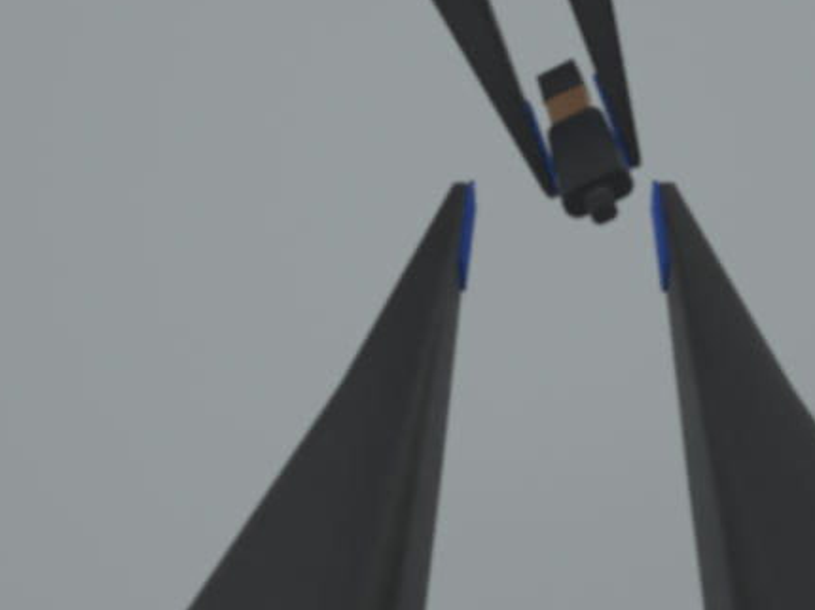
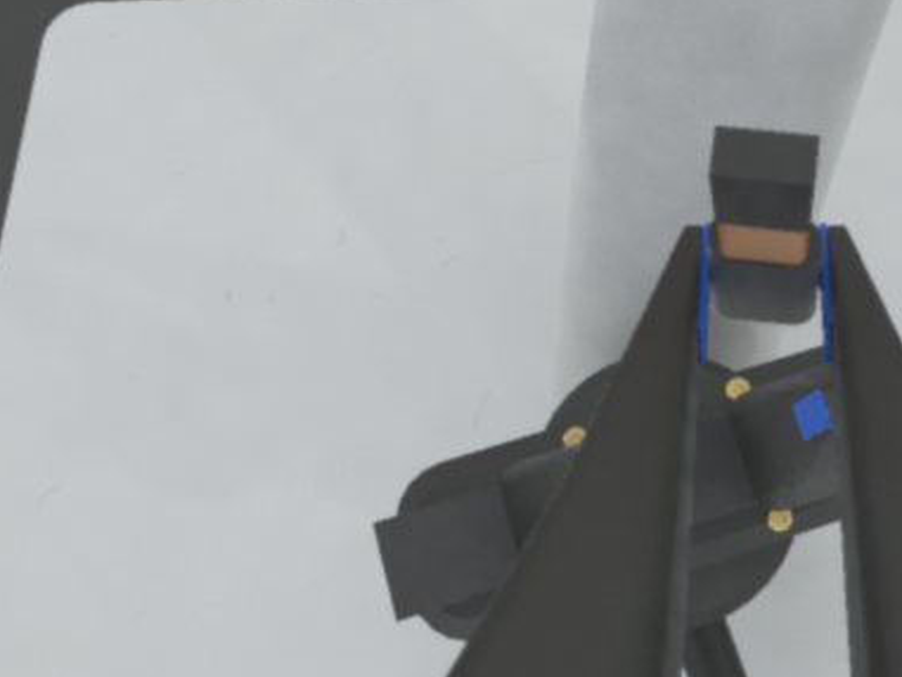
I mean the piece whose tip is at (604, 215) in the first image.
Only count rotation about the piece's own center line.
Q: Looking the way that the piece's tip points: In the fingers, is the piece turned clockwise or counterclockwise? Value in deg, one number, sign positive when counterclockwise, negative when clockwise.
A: -6.4
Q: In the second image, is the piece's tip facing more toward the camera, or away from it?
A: away
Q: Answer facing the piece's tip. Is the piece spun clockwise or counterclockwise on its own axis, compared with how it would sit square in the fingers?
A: counterclockwise
